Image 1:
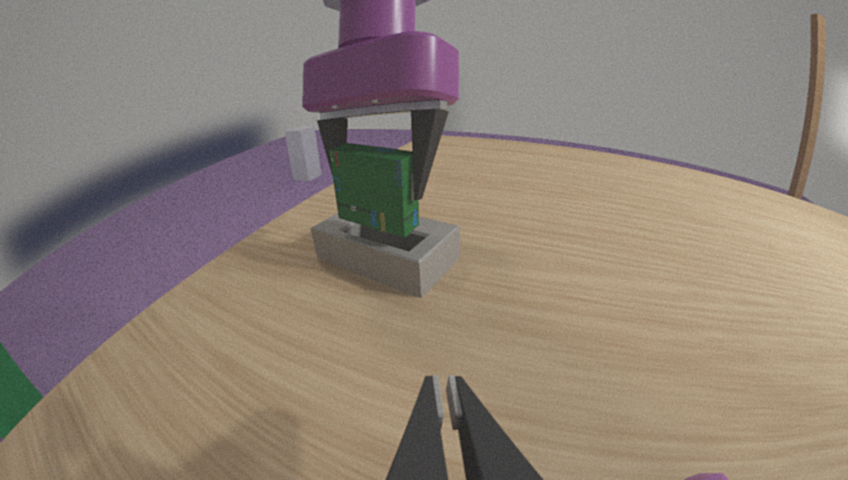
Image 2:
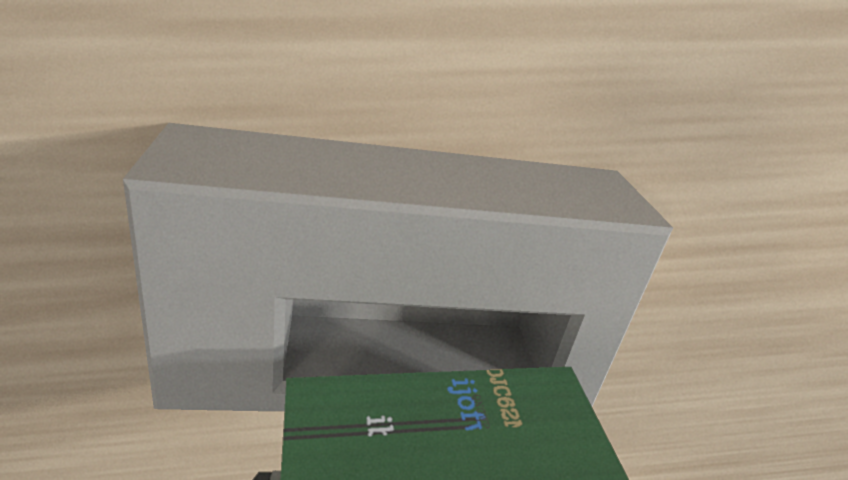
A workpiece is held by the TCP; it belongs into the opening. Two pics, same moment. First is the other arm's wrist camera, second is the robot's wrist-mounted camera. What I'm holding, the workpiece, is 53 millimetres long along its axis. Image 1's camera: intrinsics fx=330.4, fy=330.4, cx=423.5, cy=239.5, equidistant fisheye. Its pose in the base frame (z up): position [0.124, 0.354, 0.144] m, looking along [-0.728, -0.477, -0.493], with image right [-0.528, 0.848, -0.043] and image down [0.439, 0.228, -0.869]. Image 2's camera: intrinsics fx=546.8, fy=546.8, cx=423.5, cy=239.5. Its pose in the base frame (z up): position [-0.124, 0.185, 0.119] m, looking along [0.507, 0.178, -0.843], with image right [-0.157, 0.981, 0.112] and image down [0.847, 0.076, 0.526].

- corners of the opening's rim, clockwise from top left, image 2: (284, 305), (574, 320), (545, 394), (281, 387)
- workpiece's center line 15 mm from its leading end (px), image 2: (443, 466)
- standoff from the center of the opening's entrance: 10.5 mm
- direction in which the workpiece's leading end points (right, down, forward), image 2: [-0.16, -0.55, 0.82]
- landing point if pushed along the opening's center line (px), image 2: (424, 367)
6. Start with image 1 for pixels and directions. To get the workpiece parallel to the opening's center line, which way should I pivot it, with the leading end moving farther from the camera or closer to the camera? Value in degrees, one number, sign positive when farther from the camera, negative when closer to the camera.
-3
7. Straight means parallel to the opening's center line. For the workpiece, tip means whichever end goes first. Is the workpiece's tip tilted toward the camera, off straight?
No.
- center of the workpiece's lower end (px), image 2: (430, 402)
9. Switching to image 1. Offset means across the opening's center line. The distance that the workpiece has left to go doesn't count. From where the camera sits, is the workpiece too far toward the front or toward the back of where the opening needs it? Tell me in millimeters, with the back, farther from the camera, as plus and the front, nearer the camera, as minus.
-2.9 mm
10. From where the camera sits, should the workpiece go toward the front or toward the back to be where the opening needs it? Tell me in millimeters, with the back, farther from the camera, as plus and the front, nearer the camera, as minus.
+2.9 mm
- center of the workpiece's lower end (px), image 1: (377, 221)
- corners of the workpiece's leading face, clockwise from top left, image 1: (338, 218), (354, 207), (419, 225), (404, 238)
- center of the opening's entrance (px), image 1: (382, 232)
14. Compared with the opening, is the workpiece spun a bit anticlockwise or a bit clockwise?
anticlockwise
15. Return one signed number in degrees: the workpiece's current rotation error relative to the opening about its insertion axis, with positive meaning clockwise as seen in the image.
-3
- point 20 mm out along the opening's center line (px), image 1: (379, 207)
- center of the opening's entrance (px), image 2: (427, 354)
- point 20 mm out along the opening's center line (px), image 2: (439, 427)
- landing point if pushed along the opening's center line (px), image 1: (378, 234)
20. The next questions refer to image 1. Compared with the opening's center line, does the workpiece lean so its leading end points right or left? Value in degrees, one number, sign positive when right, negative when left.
-1
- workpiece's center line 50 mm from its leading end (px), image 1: (371, 155)
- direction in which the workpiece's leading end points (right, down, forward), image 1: [0.01, 0.84, 0.54]
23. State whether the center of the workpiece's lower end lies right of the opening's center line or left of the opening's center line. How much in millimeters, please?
left, 2.6 mm
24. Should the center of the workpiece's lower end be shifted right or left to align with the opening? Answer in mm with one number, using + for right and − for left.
2.6
